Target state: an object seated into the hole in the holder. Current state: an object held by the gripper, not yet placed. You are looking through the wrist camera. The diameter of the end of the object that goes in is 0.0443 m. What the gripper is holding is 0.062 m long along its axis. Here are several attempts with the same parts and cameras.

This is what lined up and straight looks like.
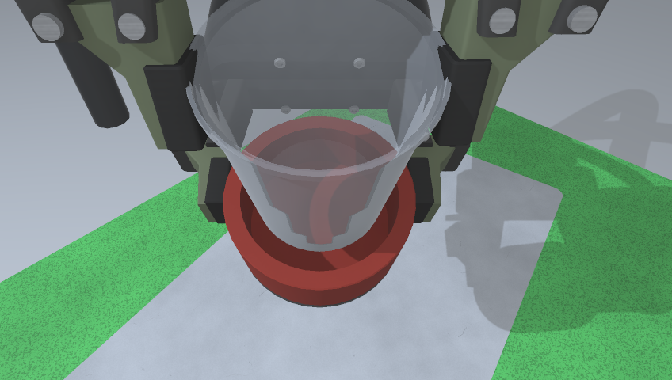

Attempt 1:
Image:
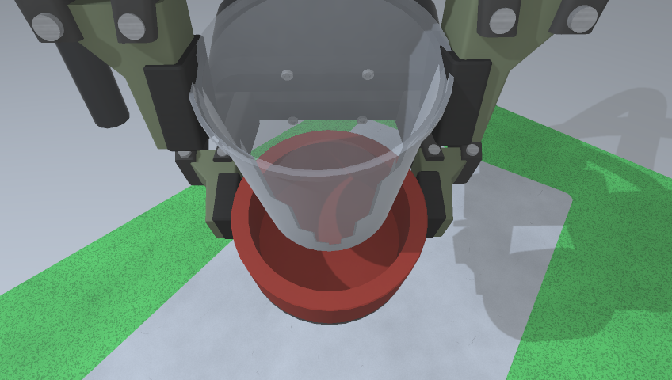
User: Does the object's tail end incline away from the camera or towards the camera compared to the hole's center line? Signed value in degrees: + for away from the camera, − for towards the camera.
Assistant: 0
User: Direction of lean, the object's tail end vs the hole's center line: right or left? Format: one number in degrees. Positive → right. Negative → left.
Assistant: -2
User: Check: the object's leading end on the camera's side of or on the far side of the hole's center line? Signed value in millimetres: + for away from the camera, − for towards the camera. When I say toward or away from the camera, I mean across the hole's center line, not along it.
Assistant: +6.5
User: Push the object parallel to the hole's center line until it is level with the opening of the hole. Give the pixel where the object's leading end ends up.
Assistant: (328, 193)
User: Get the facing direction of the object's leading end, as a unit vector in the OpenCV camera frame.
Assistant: [0.04, 0.45, 0.89]

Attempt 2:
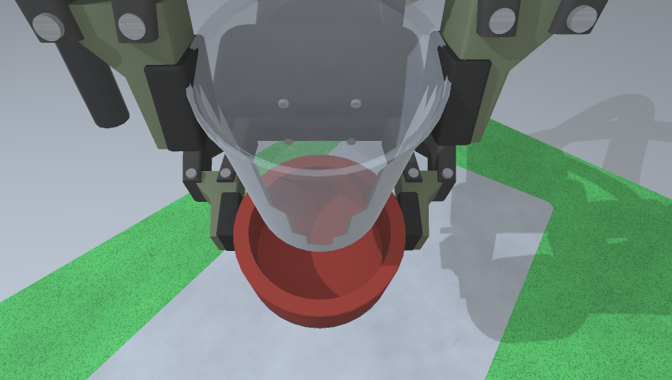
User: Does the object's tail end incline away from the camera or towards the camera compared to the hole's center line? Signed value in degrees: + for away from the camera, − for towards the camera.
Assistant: 0
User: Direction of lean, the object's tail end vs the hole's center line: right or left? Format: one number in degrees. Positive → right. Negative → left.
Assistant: 0
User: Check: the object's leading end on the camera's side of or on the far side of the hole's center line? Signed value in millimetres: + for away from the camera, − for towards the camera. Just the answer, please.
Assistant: +4.8
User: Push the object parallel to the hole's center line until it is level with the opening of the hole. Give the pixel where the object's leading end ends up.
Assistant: (320, 216)
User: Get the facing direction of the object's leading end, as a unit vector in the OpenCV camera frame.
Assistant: [0.00, 0.45, 0.89]

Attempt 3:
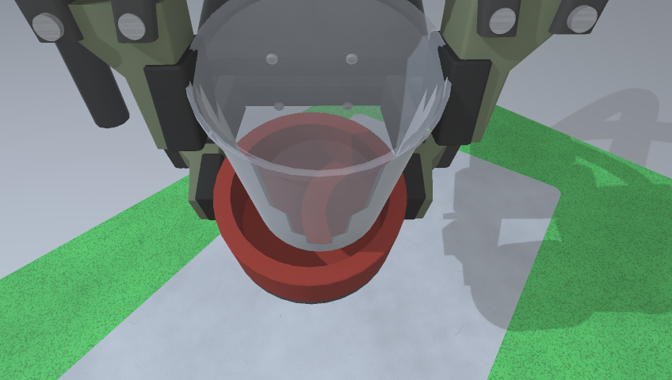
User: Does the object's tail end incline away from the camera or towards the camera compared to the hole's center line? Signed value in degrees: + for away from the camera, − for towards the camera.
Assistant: 0
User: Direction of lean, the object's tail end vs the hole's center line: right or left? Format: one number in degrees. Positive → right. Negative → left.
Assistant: 0
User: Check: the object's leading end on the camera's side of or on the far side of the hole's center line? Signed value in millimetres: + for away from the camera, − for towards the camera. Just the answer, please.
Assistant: -1.2
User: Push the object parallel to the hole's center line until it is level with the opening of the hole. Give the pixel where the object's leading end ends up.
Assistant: (319, 191)
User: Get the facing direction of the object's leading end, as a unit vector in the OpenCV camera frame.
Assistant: [-0.01, 0.45, 0.89]

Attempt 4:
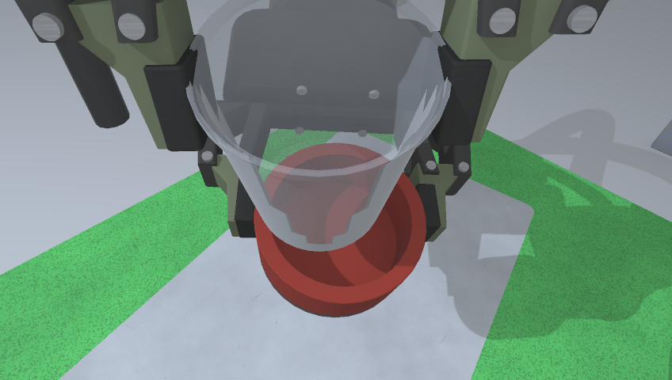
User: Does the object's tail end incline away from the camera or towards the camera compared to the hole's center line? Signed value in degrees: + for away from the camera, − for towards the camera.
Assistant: -1
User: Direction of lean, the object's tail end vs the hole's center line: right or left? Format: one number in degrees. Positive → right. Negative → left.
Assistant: -5
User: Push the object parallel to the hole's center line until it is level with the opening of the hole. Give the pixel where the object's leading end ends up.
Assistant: (315, 212)
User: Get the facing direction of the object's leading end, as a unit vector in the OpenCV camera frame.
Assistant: [-0.01, 0.45, 0.89]

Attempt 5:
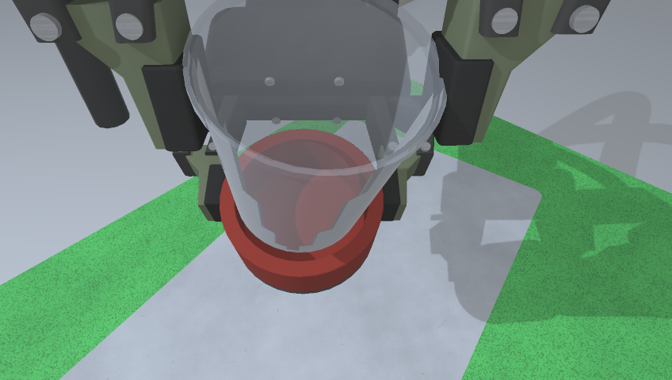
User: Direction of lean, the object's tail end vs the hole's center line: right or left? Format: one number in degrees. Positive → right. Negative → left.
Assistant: +7
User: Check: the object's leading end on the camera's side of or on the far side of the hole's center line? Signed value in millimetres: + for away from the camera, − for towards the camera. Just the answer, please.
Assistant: -10.5
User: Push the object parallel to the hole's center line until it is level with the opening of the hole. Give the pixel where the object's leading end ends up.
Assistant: (302, 218)
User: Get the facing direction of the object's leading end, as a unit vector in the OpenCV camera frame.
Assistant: [-0.12, 0.45, 0.88]
